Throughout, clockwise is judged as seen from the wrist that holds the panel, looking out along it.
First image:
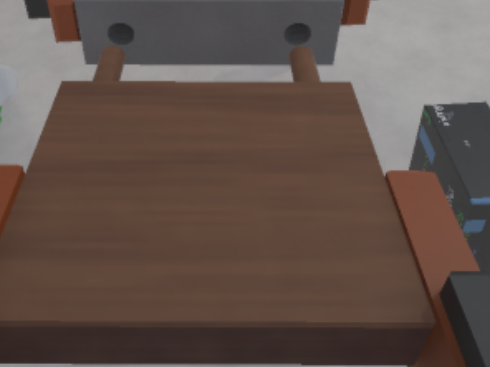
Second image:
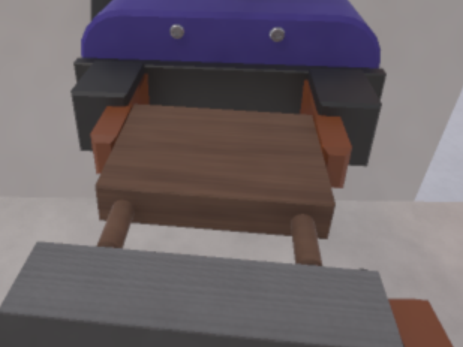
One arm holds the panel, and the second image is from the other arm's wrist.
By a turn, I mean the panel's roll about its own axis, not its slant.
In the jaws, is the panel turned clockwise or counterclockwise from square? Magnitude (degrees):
Counterclockwise, 1°

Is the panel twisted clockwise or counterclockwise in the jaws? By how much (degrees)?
Counterclockwise, 1°
